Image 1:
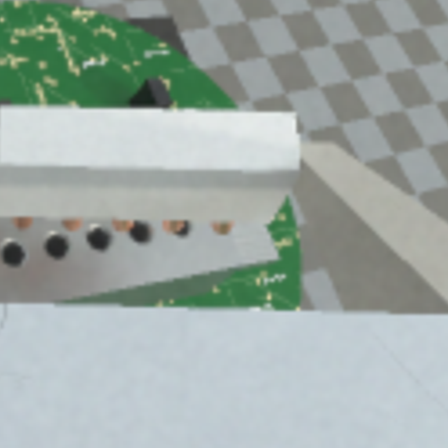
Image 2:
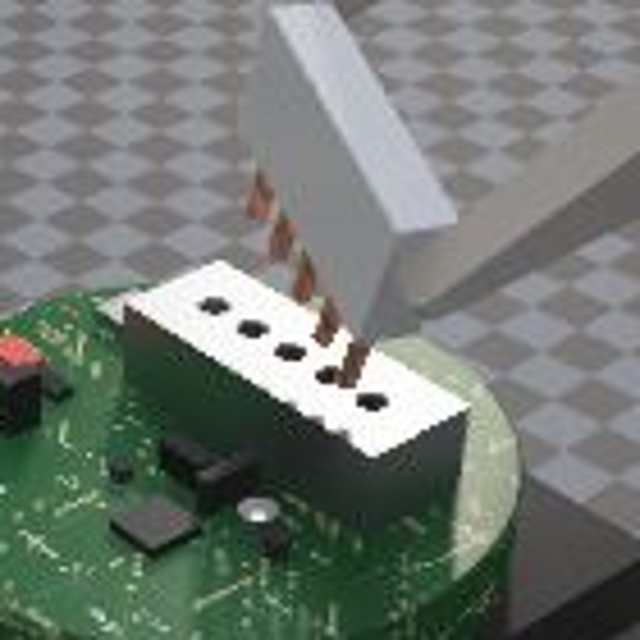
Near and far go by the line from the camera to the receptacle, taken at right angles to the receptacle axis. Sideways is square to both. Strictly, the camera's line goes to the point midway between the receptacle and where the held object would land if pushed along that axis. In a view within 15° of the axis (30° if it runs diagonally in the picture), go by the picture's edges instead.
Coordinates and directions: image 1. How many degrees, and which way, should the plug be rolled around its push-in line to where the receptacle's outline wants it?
18° counterclockwise.

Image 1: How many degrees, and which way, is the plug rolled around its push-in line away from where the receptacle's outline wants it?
18° clockwise.

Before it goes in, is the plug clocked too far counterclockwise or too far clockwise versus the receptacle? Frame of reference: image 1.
clockwise

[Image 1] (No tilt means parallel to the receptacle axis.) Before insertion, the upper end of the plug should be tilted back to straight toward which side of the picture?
Right

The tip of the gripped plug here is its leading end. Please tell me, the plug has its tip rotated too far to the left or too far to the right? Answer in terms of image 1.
Too far to the right.

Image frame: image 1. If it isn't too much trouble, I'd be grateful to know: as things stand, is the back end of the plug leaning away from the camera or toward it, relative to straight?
Toward

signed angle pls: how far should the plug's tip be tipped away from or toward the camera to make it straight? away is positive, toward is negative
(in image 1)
-15°

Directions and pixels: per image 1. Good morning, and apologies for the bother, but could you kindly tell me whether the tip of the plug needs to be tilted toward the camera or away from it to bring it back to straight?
Toward
